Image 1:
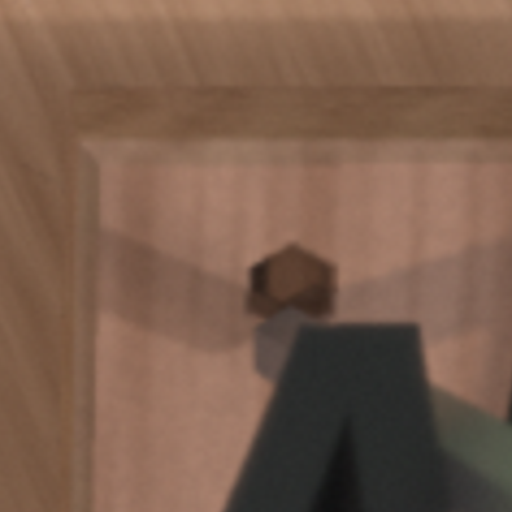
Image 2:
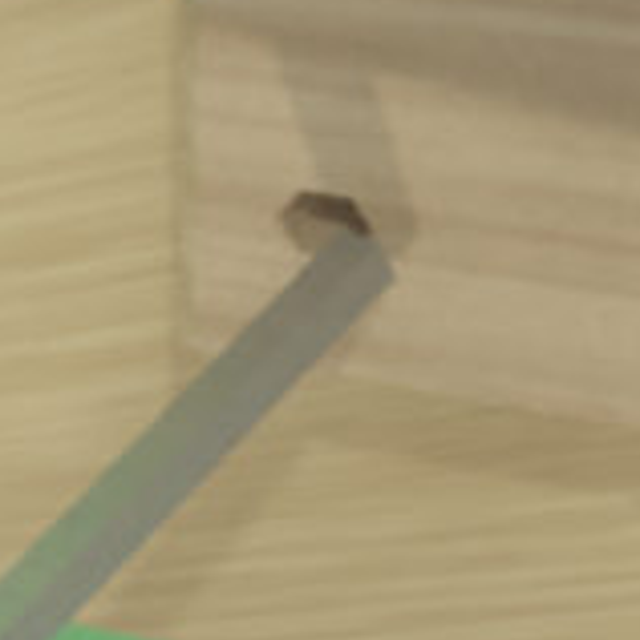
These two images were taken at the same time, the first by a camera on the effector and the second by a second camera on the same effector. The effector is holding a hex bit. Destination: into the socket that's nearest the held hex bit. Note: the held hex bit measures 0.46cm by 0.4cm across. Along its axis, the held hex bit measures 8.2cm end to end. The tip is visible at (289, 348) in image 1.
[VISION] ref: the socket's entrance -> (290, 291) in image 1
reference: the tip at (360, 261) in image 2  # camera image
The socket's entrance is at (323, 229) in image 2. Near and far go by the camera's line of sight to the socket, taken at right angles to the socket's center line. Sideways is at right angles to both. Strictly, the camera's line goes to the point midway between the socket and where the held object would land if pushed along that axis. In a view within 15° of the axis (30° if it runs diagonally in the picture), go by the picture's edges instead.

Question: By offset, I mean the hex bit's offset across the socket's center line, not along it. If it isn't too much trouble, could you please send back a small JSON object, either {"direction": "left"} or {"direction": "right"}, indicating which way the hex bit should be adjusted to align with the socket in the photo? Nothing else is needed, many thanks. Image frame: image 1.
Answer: {"direction": "right"}
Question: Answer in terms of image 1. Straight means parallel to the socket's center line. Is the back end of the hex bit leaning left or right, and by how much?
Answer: Right, 5°
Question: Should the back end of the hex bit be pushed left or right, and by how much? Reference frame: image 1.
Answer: Left, 5°
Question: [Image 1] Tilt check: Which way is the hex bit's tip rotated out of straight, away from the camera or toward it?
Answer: The tip is rotated 14° away from the camera.
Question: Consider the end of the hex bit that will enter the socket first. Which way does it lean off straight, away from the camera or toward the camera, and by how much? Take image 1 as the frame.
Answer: Away from the camera, 14°
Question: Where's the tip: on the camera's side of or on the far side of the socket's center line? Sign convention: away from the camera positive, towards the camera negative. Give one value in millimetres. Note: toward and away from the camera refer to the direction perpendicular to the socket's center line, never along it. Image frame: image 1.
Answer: 2.4
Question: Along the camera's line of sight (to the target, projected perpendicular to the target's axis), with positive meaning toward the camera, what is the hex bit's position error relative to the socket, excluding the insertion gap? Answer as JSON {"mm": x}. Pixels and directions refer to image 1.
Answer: {"mm": -2.4}
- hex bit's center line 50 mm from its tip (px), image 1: (440, 443)
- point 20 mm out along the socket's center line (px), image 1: (339, 419)
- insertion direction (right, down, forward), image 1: [-0.01, -0.30, 0.95]
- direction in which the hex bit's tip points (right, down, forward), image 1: [-0.01, -0.05, 1.00]
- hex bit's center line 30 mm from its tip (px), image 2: (46, 587)
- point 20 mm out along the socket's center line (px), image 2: (212, 463)
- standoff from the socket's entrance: 2.0 mm
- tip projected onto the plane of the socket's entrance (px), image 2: (371, 239)
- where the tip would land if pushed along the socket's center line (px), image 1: (285, 336)
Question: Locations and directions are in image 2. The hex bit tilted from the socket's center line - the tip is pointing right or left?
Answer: right
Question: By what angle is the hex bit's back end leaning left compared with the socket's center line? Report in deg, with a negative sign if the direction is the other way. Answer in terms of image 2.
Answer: 14
